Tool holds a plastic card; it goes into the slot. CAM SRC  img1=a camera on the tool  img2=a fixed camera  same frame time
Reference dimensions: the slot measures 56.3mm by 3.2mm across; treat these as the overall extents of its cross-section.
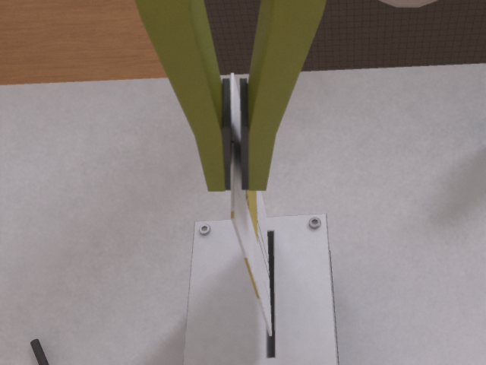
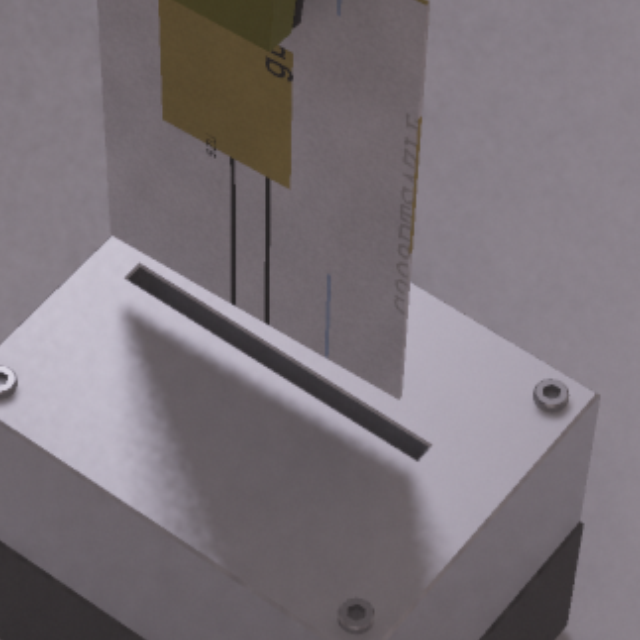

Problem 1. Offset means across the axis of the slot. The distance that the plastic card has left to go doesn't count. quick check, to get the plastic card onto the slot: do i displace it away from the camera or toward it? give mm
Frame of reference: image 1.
toward the camera, 4.1 mm
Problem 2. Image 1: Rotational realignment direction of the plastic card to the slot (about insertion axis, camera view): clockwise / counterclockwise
clockwise
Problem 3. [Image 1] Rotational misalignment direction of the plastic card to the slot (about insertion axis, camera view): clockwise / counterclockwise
counterclockwise
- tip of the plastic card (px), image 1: (267, 271)
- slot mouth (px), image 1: (270, 289)
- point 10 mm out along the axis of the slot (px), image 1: (267, 279)
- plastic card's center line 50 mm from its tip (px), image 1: (250, 205)
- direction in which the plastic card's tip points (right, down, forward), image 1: [0.16, 0.58, 0.80]
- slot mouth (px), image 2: (275, 359)
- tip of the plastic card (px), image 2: (253, 314)
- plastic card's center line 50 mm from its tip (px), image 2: (254, 97)
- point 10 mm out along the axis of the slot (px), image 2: (275, 320)
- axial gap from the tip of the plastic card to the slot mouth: 8.1 mm
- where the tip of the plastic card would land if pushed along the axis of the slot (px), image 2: (253, 346)
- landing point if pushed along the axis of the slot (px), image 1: (270, 280)
